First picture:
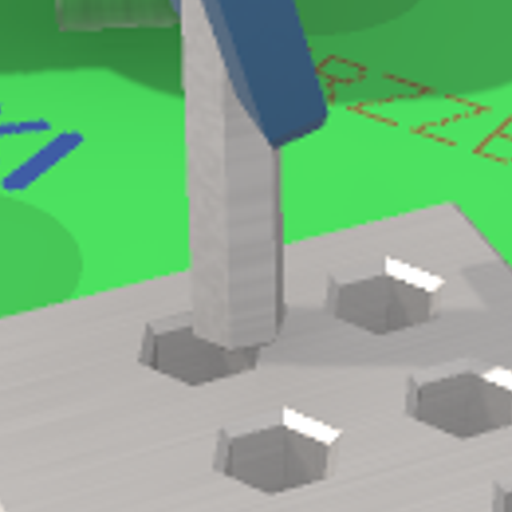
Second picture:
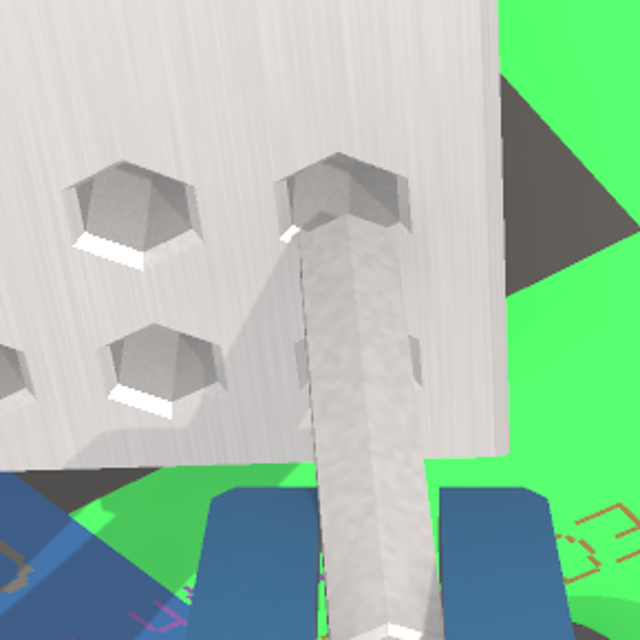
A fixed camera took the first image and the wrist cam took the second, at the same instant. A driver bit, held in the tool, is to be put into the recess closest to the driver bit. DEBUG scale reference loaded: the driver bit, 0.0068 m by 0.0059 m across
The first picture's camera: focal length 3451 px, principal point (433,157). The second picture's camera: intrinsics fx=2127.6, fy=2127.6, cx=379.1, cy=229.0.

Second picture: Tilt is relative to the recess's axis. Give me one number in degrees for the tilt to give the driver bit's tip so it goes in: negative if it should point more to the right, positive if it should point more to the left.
-5°
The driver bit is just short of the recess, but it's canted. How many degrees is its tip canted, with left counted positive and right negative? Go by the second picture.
+5°
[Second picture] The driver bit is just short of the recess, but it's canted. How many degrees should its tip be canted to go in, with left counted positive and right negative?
-5°
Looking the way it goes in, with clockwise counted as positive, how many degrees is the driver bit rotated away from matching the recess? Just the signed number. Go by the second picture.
+4
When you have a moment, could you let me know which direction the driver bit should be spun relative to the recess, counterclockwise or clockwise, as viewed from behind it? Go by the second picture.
Counterclockwise
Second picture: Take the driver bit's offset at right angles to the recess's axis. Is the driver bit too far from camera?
Yes
